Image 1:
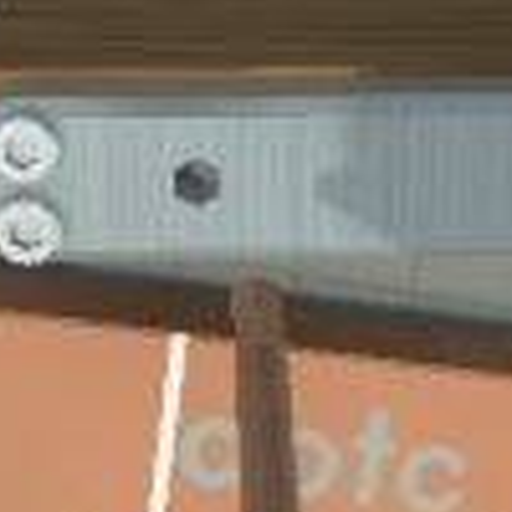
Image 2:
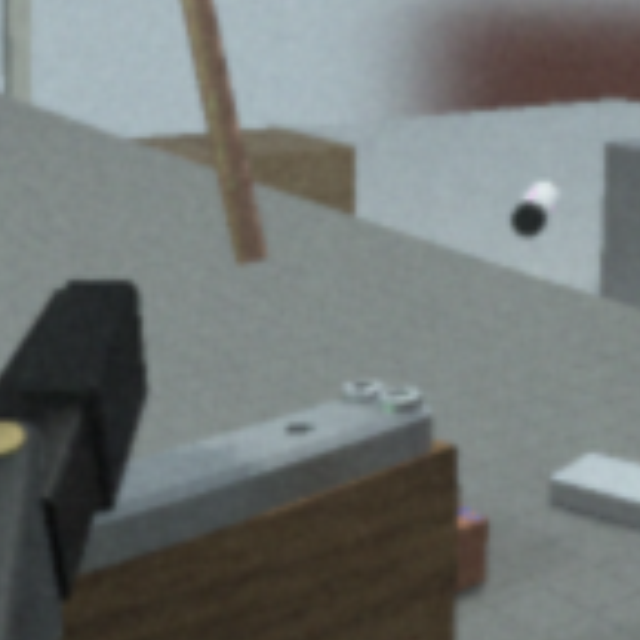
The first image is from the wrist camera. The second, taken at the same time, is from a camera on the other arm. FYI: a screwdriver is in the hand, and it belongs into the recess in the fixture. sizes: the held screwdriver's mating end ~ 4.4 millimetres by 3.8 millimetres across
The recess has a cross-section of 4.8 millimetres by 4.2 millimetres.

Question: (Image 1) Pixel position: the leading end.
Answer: [256, 295]
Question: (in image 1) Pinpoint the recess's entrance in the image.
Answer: [197, 182]
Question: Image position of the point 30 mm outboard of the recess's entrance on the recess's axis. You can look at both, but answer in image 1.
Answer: [193, 317]
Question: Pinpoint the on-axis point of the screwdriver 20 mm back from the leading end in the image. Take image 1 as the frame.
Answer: [266, 443]
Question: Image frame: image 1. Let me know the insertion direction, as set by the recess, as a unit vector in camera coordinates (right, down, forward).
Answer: [0.00, -0.55, 0.83]
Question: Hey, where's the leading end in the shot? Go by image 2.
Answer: [252, 261]
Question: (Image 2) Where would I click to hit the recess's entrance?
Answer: [299, 428]
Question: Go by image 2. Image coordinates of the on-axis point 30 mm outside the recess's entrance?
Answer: [281, 214]
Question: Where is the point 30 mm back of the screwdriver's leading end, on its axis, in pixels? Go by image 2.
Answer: [205, 42]
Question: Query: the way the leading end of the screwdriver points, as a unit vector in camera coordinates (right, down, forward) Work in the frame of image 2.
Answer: [0.22, 0.97, -0.11]
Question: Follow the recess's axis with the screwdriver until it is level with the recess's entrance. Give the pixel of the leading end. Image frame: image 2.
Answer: [268, 436]
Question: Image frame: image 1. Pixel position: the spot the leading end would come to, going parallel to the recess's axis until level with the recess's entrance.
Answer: [253, 188]
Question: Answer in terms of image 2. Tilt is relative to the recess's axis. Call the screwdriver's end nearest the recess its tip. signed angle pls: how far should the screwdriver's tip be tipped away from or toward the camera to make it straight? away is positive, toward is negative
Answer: +8°
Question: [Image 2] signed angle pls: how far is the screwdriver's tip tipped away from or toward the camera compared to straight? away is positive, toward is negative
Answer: -8°
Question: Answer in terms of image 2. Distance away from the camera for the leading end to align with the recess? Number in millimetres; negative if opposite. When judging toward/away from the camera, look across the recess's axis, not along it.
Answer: 2.7
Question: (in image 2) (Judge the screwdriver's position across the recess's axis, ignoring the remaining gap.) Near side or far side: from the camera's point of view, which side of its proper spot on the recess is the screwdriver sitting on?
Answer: Near side
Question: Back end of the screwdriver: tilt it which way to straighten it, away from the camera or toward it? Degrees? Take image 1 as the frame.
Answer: Toward the camera, 11°
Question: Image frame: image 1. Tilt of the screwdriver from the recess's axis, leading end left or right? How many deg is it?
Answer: left, 2 deg
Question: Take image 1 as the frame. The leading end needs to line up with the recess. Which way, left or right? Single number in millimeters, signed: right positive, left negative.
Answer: -5.1
